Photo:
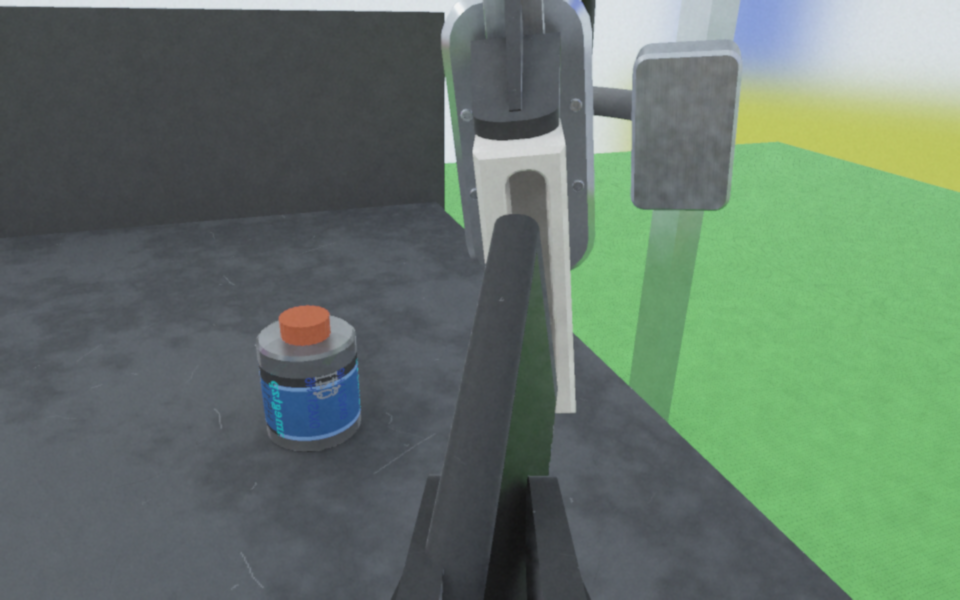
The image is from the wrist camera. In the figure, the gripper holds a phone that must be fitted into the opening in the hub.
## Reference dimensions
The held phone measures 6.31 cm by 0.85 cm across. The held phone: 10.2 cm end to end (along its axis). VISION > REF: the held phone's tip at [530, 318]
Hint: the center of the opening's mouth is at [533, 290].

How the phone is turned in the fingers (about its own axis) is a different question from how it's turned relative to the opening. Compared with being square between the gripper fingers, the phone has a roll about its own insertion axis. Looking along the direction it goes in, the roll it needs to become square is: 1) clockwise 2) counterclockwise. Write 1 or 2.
1
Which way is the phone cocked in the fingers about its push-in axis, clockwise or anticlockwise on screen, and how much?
anticlockwise, 8°
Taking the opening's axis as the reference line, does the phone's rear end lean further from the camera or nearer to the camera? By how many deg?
20° further
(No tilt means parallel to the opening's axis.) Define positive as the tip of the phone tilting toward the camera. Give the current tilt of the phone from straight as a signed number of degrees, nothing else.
20
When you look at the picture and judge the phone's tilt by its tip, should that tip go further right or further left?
The tip should go further left.
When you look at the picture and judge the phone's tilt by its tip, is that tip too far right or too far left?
The tip is too far right.
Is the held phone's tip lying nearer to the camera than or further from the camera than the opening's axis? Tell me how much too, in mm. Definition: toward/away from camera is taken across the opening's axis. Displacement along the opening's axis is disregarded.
9 mm nearer
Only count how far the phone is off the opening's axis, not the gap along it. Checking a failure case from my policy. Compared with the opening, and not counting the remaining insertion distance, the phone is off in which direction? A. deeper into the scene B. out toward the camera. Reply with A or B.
B
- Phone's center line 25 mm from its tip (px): [515, 419]
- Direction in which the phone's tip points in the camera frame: [0.16, -0.78, 0.61]
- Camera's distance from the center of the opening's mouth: 17.4 cm
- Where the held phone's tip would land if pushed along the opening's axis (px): [528, 260]
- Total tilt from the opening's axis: 22°
